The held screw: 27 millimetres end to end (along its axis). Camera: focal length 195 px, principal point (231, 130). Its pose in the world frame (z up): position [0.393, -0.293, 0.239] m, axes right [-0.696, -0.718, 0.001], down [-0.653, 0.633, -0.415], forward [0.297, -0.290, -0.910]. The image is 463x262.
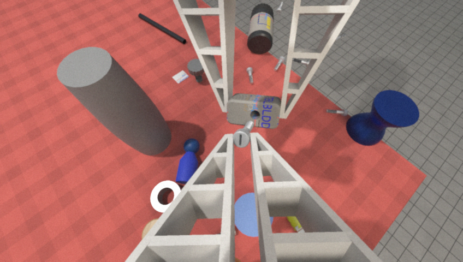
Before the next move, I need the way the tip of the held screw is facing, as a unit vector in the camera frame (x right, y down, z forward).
[0.28, -0.34, 0.90]
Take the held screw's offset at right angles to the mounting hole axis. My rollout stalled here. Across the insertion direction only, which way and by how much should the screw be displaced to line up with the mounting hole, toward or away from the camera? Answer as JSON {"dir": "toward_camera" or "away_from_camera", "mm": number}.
{"dir": "toward_camera", "mm": 6.9}
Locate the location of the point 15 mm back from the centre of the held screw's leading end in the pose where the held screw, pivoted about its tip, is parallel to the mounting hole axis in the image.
(245, 134)
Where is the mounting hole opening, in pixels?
(255, 115)
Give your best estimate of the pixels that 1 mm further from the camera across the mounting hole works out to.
1.5
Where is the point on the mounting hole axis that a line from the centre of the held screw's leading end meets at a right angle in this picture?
(254, 115)
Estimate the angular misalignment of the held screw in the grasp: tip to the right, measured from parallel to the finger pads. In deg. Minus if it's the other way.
+15
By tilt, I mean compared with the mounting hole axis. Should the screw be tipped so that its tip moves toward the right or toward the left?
Its tip should move toward the left.
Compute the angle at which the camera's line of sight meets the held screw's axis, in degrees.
22
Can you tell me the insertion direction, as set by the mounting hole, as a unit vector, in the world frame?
[0.36, -0.71, -0.60]
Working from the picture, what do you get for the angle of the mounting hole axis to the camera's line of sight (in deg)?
23
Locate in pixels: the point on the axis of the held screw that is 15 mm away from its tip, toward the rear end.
(245, 132)
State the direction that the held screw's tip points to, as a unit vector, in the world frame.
[0.29, -0.68, -0.67]
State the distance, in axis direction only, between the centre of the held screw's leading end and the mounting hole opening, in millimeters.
0.8
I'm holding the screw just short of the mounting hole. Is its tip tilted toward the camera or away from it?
Away from the camera.
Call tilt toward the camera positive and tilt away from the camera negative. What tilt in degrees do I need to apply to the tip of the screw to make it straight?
+5°
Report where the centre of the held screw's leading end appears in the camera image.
(250, 124)
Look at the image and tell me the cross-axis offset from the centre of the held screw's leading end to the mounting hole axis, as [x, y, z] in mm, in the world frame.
[0.7, -4.3, 5.4]
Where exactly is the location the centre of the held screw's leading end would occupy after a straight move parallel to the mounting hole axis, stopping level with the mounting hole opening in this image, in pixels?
(250, 123)
